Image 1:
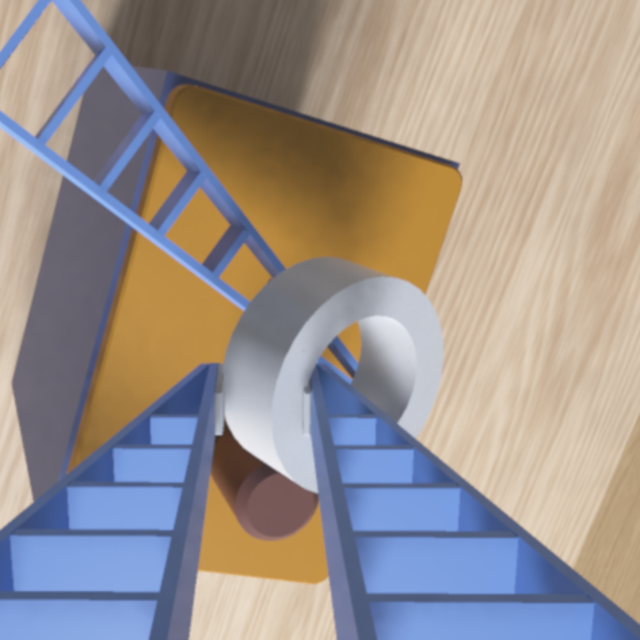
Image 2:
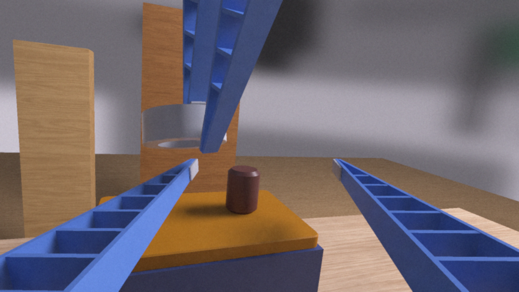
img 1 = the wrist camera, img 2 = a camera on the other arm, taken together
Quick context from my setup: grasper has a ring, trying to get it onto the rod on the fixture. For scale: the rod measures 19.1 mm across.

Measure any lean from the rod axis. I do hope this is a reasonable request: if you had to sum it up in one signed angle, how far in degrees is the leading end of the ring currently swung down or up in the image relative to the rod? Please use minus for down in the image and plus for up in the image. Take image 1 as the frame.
+3°
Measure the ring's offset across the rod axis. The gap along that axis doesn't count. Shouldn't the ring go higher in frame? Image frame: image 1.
No
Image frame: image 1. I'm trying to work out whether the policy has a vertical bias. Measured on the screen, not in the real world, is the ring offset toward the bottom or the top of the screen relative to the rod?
Top
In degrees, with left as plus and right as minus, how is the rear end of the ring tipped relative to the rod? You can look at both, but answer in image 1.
-19°
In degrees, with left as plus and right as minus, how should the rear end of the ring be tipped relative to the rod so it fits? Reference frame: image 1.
+19°
